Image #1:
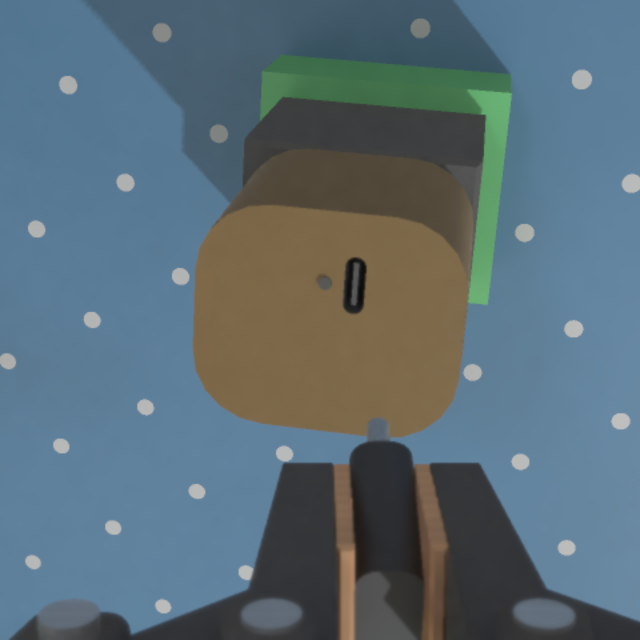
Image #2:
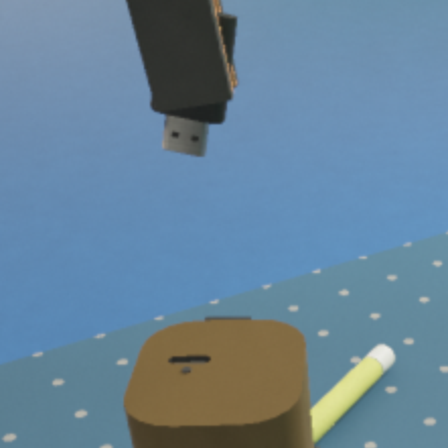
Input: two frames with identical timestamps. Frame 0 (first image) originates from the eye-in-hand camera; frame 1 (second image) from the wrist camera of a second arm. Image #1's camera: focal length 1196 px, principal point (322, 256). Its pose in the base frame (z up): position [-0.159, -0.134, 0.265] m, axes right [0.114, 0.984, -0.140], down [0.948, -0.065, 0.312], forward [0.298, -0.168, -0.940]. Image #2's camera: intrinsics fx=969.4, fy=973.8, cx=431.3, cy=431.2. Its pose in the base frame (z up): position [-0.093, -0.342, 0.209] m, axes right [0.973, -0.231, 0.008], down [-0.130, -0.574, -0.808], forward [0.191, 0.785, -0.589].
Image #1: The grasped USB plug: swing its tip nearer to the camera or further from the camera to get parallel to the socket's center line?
further
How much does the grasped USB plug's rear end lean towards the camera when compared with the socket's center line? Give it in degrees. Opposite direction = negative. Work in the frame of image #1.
-11
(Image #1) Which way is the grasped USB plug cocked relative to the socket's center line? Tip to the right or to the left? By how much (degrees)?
left, 11°
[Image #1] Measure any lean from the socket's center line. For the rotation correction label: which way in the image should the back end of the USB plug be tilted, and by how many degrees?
Left, 11°
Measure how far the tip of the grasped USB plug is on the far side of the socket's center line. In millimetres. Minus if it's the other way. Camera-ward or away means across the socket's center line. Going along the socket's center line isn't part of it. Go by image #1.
2
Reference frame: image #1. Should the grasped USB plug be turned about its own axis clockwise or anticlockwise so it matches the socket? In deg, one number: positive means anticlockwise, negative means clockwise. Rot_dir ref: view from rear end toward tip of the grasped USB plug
-3
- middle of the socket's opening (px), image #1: (354, 285)
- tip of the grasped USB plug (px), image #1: (377, 444)
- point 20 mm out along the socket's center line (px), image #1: (337, 336)
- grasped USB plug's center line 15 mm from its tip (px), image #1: (382, 538)
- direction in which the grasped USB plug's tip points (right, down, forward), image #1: [0.00, -0.52, 0.85]
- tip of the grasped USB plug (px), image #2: (183, 152)
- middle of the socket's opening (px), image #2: (189, 359)
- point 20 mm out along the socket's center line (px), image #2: (175, 274)
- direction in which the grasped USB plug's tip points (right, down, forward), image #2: [-0.22, 0.87, 0.44]
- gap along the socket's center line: 42 mm
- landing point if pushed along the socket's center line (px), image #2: (211, 340)
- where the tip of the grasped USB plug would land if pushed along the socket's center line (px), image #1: (404, 313)
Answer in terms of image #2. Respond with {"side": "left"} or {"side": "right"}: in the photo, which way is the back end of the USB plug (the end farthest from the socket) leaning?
{"side": "right"}
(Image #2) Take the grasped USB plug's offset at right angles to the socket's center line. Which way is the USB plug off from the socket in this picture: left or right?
right
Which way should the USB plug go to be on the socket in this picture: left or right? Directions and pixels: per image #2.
left
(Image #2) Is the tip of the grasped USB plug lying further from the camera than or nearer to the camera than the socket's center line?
further
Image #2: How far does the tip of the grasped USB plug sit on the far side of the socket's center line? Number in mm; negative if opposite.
7
